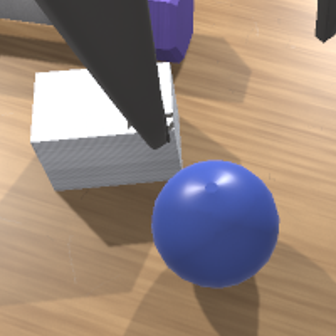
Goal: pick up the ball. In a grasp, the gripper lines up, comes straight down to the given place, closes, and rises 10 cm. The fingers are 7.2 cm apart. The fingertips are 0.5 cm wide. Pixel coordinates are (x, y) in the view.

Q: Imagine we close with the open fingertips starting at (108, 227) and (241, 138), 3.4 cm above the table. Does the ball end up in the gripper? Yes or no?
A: No
